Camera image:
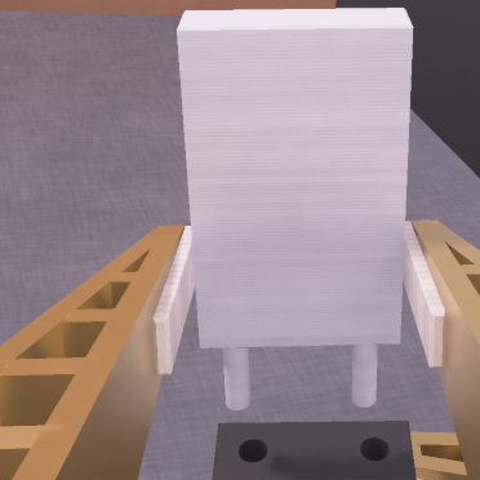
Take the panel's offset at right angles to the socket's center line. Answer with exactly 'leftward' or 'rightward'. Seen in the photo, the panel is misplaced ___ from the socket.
leftward
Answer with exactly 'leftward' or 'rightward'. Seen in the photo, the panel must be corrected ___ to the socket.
rightward
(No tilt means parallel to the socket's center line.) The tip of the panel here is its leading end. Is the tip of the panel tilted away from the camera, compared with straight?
No
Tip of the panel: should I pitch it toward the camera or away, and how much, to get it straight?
Away, 4°
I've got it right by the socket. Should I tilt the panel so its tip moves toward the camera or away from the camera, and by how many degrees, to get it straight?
Tip away from the camera, 4°
